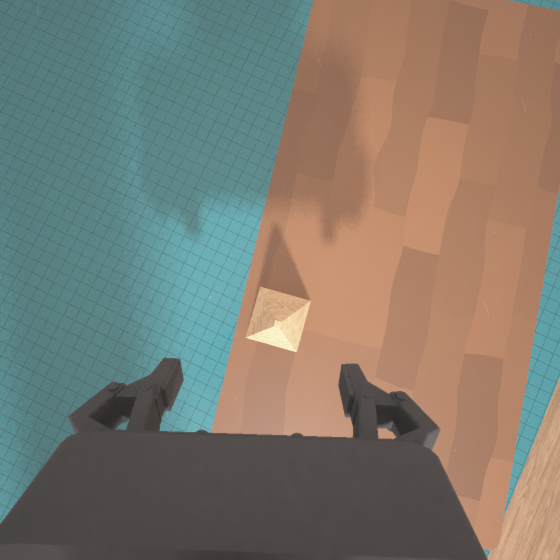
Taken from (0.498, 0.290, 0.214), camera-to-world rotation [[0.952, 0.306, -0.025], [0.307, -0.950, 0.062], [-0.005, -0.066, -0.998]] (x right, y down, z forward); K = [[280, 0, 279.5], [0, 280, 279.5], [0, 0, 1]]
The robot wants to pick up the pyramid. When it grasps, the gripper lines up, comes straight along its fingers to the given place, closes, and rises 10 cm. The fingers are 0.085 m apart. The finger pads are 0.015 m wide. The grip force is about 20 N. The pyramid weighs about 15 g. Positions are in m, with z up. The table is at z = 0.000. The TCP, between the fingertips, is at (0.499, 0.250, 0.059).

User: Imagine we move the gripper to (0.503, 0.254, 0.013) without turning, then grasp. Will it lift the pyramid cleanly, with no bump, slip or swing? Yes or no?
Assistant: No
